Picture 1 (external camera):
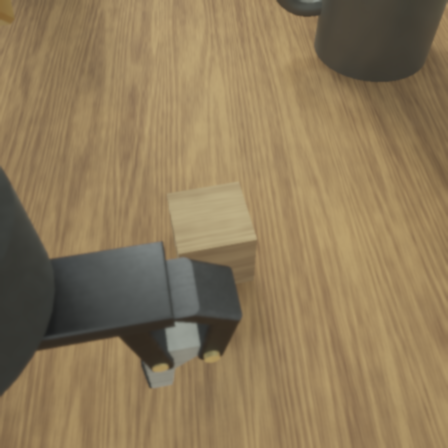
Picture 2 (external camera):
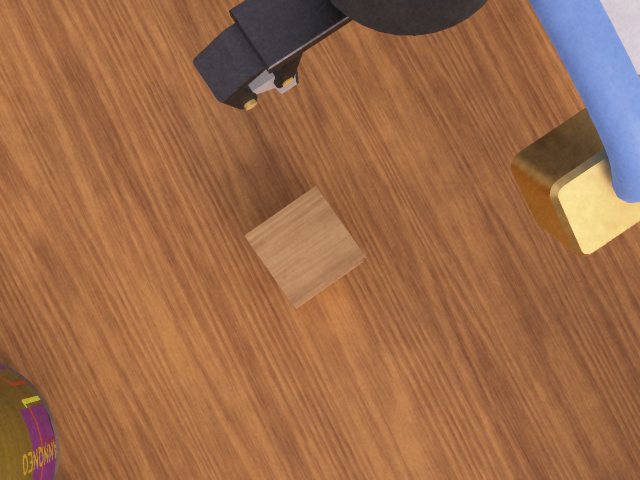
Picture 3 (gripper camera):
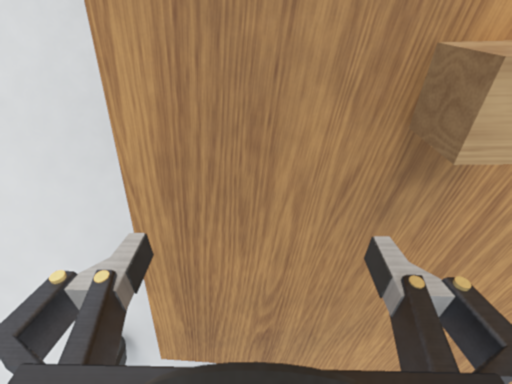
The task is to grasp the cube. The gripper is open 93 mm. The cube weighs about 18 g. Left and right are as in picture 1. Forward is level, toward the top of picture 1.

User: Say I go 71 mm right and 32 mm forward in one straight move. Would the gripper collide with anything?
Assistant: No
